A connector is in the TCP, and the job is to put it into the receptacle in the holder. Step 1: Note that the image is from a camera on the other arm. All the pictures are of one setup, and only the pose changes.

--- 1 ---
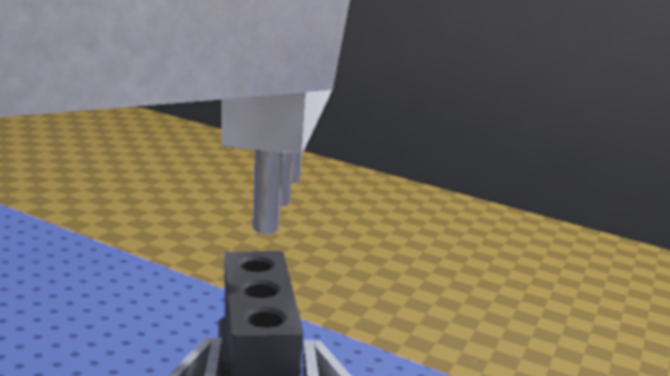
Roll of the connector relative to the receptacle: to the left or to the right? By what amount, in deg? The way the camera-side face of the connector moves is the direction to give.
16° left
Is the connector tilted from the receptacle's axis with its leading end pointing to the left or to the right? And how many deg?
0°
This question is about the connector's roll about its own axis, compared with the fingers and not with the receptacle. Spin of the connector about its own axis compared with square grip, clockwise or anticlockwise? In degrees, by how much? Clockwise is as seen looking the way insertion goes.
21° clockwise
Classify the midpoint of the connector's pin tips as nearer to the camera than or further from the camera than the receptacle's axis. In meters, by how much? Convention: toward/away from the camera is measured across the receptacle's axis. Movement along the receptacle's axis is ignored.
0.0024 m nearer
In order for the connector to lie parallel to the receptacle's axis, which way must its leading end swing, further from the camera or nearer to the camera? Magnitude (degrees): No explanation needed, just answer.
2° nearer
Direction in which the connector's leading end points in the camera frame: [-0.03, 0.81, 0.59]
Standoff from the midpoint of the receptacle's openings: 0.0200 m

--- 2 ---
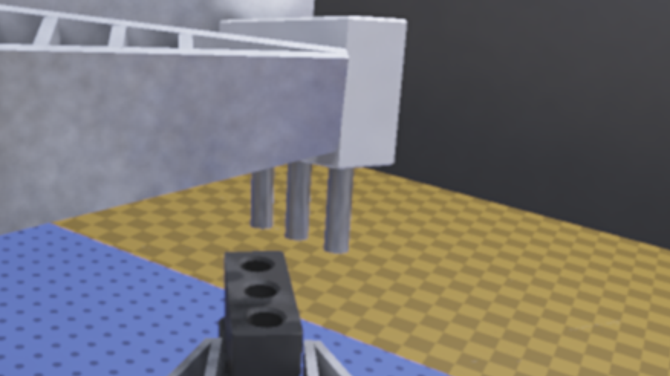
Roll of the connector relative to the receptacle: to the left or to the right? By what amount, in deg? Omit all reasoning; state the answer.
31° right
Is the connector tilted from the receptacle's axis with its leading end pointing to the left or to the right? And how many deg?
1° right
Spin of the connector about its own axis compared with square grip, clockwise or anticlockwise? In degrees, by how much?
31° anticlockwise
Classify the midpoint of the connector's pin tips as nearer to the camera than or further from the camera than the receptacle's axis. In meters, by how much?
0.0008 m further
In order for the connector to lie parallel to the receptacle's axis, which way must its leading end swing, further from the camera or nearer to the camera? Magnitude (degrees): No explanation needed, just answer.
10° further
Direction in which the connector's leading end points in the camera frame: [-0.02, 0.92, 0.40]
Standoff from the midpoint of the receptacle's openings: 0.0114 m

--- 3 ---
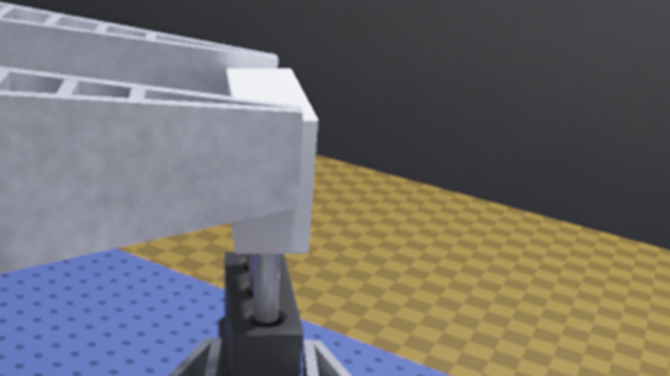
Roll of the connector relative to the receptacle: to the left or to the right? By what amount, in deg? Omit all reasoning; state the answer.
0°
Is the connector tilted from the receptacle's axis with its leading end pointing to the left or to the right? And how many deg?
0°
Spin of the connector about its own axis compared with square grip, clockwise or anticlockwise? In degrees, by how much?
0°
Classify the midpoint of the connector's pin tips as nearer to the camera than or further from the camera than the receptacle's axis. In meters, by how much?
0.0000 m
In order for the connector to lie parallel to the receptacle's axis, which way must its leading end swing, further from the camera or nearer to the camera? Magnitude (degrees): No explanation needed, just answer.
0°
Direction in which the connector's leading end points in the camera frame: [-0.03, 0.83, 0.55]
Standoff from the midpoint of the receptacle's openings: 0.0001 m

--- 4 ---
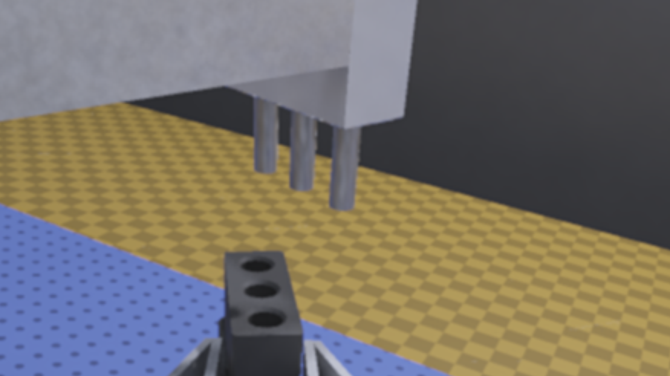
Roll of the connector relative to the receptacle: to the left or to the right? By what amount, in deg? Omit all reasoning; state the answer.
30° right
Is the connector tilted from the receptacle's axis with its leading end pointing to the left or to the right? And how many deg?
1° right
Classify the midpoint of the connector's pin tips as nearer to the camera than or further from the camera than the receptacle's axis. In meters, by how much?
0.0010 m further
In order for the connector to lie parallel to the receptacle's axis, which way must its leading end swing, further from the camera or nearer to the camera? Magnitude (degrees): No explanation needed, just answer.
0°
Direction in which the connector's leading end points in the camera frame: [-0.01, 0.83, 0.55]
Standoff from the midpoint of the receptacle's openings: 0.0220 m

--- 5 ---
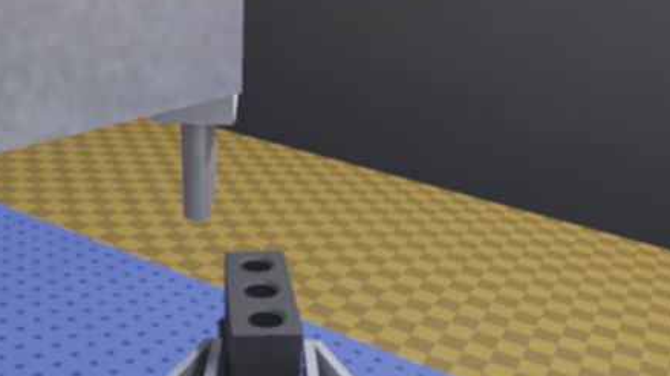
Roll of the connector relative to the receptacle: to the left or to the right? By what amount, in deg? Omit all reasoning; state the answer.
4° left
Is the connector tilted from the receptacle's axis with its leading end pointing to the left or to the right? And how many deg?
1° right
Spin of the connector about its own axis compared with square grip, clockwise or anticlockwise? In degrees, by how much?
10° clockwise
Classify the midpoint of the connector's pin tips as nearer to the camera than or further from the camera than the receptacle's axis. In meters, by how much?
0.0044 m nearer
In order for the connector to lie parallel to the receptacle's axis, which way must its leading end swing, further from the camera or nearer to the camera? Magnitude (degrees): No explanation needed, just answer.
8° further
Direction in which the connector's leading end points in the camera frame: [-0.01, 0.90, 0.43]
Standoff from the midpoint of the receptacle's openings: 0.0204 m

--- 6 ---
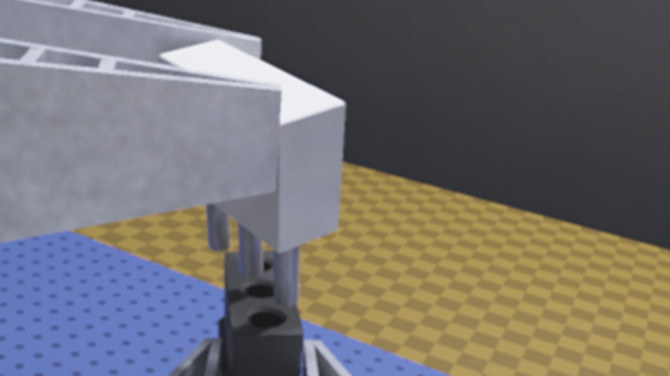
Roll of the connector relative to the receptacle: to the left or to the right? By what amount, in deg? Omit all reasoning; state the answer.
31° right
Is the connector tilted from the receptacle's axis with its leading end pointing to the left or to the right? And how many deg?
3° right
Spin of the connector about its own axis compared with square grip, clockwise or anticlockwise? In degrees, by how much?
30° anticlockwise
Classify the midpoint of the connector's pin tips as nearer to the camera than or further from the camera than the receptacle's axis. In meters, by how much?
0.0006 m nearer
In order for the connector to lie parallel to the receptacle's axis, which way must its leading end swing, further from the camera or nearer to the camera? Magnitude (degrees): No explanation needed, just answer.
9° nearer
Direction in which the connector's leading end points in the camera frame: [0.02, 0.74, 0.67]
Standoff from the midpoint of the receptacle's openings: 0.0043 m

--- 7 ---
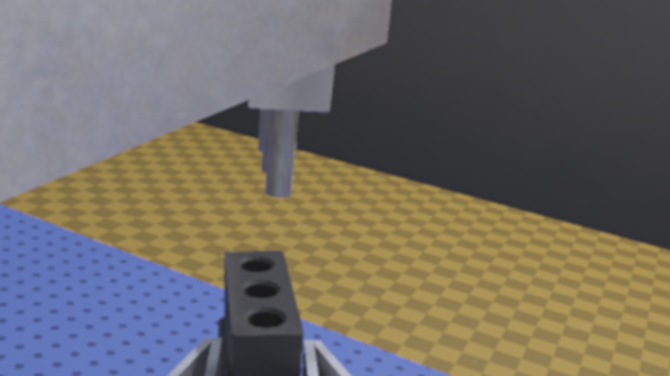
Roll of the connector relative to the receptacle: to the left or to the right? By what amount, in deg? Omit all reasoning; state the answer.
1° left
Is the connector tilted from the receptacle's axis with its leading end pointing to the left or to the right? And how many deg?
2° left
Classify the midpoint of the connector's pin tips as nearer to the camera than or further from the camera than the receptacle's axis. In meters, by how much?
0.0021 m further
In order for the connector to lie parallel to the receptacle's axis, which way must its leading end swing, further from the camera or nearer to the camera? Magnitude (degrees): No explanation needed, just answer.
1° nearer
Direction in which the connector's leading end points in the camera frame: [-0.07, 0.82, 0.56]
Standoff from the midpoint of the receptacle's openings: 0.0247 m
